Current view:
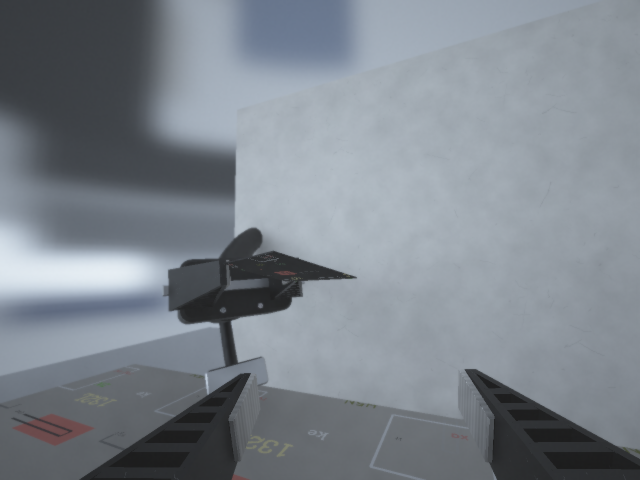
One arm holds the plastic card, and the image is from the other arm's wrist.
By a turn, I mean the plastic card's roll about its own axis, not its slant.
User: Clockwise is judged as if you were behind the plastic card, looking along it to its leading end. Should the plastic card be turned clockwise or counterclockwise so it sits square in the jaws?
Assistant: Clockwise

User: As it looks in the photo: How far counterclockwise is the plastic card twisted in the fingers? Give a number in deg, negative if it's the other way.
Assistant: -17
